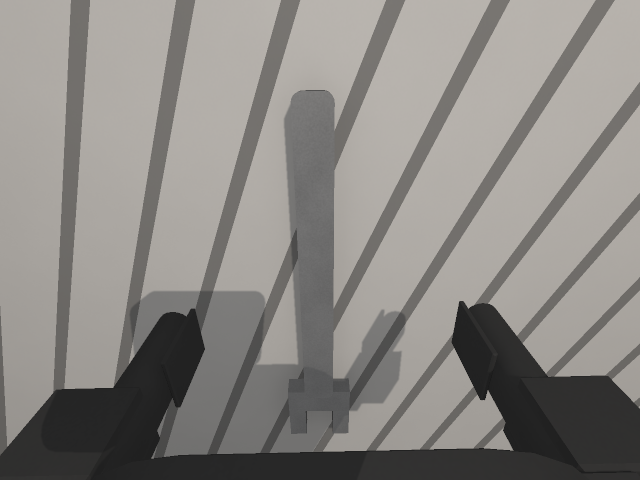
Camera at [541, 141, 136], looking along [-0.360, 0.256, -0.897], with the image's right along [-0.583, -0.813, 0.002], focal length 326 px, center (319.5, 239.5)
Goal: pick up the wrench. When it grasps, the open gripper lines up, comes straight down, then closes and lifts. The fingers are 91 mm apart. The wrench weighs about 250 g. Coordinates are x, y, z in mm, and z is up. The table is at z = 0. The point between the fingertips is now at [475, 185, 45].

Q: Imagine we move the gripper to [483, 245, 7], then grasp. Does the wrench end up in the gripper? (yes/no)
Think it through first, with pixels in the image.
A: Open fingertips: [128, 321] and [309, 316]
Their height above the table: 7 mm
Way in: a finger hits the wrench at [332, 324].
Answer: no

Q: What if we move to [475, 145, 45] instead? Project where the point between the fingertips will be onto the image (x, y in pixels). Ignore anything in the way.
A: [428, 269]

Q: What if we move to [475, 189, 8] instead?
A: [318, 275]
